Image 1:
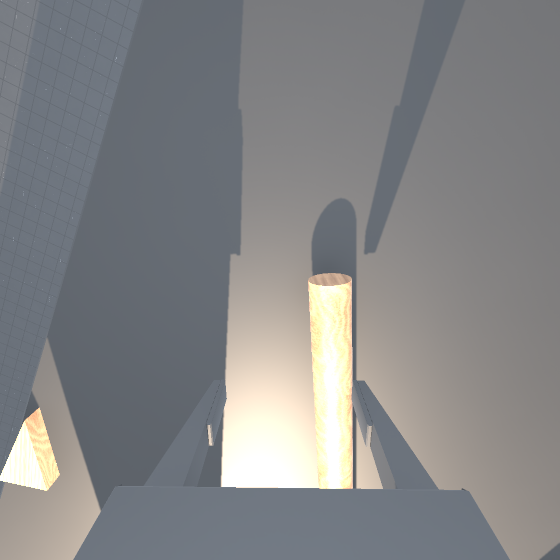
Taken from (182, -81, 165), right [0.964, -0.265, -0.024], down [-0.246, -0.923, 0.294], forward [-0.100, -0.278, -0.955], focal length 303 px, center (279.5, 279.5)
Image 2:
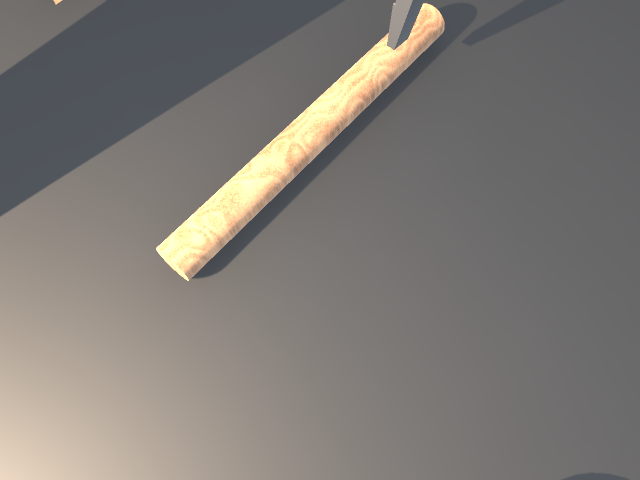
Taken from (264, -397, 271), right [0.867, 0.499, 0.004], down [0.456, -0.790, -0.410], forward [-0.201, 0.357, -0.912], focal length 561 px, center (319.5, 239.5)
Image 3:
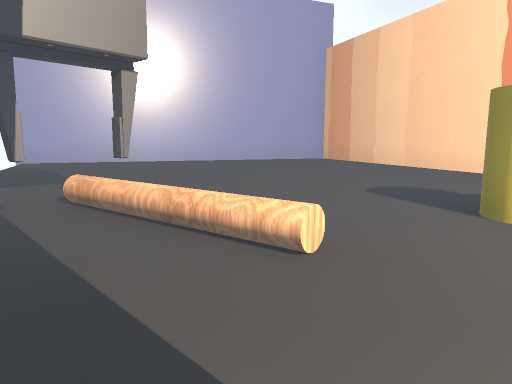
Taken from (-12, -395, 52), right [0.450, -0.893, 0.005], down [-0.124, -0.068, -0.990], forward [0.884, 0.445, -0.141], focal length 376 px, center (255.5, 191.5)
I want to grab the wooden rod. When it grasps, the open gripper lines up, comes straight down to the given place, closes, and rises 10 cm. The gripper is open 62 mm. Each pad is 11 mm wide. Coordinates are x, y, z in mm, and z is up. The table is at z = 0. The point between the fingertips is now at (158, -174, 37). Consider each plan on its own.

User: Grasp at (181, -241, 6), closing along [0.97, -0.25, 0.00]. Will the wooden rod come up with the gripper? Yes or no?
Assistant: Yes

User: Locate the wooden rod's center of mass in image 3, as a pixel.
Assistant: (163, 203)

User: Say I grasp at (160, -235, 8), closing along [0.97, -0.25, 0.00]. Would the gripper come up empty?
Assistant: No

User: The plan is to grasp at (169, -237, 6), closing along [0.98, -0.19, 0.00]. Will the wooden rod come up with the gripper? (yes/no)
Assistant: yes

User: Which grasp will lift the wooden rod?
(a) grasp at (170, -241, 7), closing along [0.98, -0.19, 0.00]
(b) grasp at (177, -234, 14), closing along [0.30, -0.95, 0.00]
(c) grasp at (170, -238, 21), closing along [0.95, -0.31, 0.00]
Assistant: (a)

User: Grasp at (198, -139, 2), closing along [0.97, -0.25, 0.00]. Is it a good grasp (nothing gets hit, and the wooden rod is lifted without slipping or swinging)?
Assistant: Yes.

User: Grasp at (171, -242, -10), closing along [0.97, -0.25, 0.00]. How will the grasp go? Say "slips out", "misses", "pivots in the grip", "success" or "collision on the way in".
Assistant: collision on the way in

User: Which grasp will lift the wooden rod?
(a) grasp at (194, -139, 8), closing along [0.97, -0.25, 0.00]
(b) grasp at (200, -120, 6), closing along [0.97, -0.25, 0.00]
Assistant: (a)
